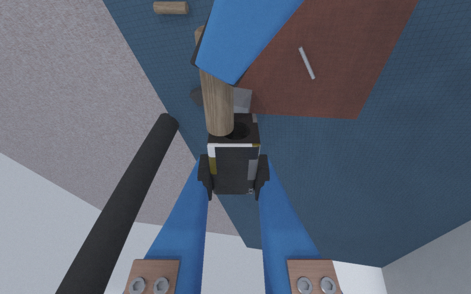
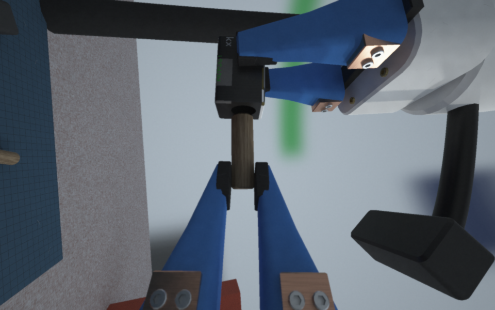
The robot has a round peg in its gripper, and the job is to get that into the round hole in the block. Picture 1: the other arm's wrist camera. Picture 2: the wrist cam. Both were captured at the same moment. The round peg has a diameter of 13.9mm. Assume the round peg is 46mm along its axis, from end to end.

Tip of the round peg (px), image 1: [220, 128]
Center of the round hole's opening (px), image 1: [235, 130]
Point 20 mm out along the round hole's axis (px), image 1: [236, 95]
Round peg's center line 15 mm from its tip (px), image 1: [218, 103]
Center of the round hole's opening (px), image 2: [243, 110]
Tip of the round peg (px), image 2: [242, 116]
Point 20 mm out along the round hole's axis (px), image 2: [242, 142]
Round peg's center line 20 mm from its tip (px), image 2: [242, 146]
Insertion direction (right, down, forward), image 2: [0.02, -0.98, 0.20]
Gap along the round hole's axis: 0.4 mm
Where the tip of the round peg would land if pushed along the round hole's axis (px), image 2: [242, 115]
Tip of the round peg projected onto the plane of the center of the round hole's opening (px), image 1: [220, 129]
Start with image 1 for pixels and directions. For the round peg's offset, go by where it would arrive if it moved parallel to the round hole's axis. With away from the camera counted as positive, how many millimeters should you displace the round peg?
-1.1 mm
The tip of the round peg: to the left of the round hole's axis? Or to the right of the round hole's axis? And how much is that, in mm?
7.8 mm left
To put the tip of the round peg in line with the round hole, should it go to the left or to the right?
Right
